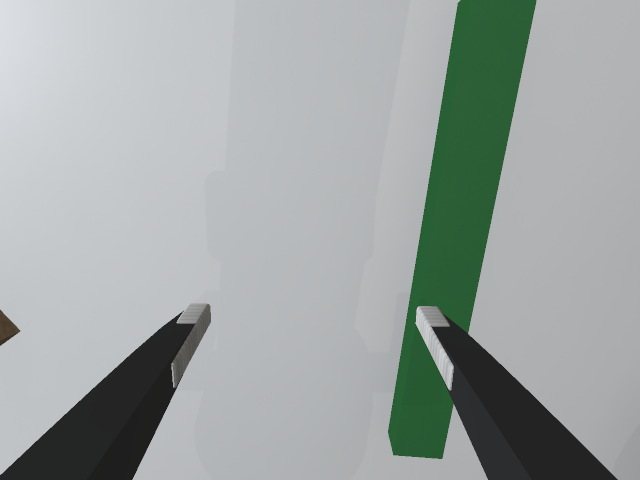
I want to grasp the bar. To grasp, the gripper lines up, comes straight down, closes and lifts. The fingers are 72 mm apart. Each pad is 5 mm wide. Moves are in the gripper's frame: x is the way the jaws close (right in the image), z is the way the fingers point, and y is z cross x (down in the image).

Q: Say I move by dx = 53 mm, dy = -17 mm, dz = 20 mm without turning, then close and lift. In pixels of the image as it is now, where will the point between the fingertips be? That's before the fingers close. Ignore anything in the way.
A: [450, 254]

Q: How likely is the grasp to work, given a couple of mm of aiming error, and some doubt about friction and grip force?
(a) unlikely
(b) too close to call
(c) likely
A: c
